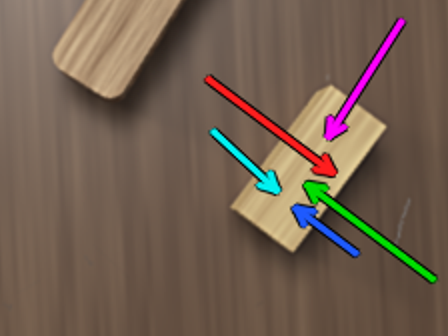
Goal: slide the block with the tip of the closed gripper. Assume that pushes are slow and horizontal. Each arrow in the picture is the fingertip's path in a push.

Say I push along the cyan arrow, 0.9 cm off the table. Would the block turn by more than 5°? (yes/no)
yes
